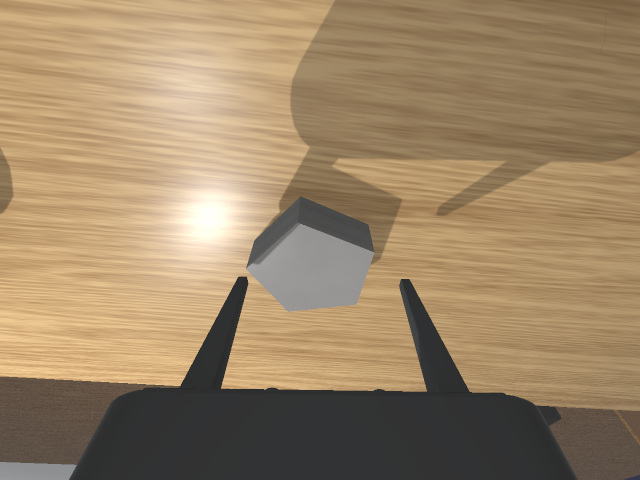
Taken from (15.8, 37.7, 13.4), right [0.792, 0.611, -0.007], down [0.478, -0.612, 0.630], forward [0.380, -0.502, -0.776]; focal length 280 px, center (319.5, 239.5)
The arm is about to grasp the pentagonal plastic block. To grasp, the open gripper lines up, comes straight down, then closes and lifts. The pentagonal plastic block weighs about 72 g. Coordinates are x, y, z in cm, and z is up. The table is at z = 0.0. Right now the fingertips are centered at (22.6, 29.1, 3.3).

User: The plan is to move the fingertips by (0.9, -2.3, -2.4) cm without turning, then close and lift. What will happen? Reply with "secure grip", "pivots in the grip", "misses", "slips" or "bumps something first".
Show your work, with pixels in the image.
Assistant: Open fingertips: (250, 277) and (374, 279)
Their height above the table: 0.9 cm
Way in: clear.
The fingers overlap it by 1.5 cm from their tips.
Width at the pads: 5.2 cm
Once gripped, the pads press on it about 20° from head-on.
Weight: about 72 g
Center of mass: (313, 260), 1.9 cm horizontally from the middle of where it's gripped
The pads can hold that.
Answer: secure grip

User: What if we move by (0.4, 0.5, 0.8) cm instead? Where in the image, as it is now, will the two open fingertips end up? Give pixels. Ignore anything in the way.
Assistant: (255, 290) and (415, 292)
